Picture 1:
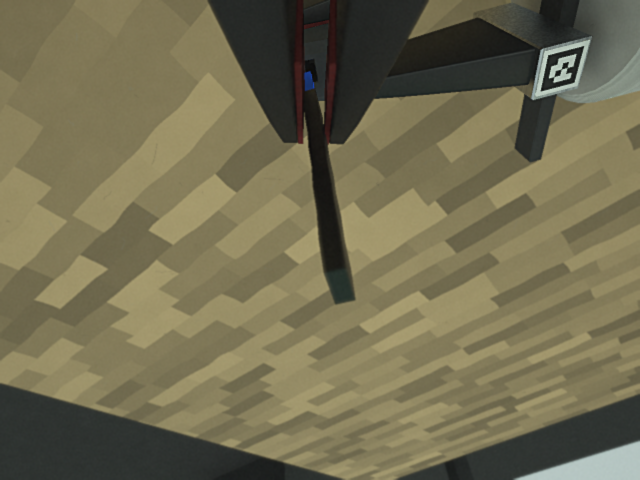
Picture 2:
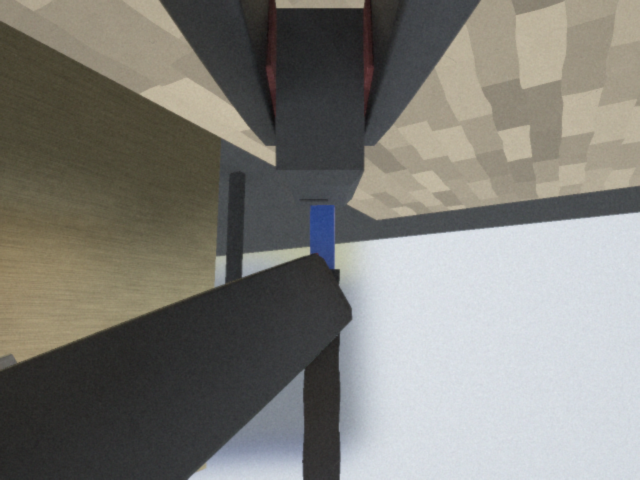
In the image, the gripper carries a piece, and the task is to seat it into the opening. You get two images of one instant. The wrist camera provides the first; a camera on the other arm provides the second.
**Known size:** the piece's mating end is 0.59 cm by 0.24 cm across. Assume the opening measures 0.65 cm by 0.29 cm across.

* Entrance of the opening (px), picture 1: (310, 71)
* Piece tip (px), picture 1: (309, 81)
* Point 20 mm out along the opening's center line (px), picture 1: (309, 102)
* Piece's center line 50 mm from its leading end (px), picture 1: (323, 179)
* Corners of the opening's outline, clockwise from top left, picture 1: (303, 61), (313, 59), (317, 81), (308, 83)
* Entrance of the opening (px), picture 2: (313, 200)
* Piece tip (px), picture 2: (322, 206)
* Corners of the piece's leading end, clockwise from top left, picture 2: (310, 205), (334, 204), (334, 207), (311, 207)
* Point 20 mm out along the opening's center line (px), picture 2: (313, 282)
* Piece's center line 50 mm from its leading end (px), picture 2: (322, 422)
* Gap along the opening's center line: 1.4 mm
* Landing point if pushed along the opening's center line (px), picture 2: (322, 200)
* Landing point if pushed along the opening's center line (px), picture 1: (309, 79)
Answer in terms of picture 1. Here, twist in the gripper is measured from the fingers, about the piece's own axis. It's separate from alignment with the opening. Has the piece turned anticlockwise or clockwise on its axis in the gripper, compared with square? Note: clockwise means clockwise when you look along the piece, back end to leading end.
Anticlockwise
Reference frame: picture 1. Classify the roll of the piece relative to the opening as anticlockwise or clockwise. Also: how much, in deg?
Anticlockwise, 4°
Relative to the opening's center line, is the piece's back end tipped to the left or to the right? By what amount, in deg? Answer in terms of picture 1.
Right, 5°
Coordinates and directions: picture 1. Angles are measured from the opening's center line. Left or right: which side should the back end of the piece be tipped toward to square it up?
Left
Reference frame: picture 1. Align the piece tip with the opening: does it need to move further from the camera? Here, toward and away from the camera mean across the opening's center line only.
No
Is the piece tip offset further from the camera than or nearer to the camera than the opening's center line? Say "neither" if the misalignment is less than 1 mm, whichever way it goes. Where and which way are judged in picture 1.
Further
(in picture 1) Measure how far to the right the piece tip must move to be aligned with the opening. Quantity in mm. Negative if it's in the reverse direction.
0.3
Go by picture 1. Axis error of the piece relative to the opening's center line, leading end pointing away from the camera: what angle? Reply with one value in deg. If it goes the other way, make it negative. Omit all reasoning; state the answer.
2
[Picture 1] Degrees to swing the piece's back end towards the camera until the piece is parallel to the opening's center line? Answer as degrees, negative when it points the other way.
-2
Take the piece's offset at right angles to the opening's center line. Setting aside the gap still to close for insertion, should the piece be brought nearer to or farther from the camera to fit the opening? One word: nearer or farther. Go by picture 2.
nearer
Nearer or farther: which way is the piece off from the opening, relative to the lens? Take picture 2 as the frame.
Farther
